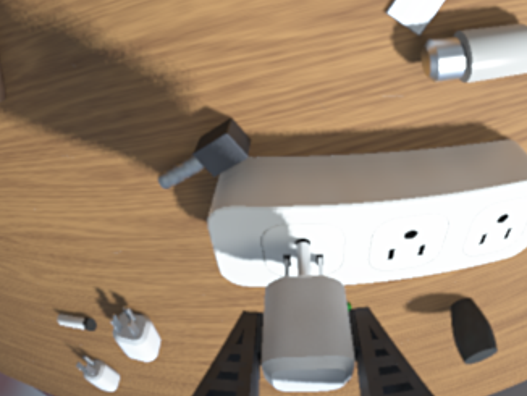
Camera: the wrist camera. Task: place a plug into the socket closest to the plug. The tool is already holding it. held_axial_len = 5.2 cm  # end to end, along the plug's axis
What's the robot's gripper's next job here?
It's lined up and straight, so slide it straight in.

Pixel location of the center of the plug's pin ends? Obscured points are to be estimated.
(303,254)

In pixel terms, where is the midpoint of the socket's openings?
(303,252)

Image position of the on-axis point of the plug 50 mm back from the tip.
(308,375)

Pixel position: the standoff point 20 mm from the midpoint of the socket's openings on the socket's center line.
(304,294)

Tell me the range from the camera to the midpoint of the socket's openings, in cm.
14.5 cm

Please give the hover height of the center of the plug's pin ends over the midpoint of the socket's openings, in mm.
1.4 mm

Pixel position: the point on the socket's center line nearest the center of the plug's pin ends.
(303,255)

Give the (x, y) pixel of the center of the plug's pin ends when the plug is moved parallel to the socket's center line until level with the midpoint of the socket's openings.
(303,252)
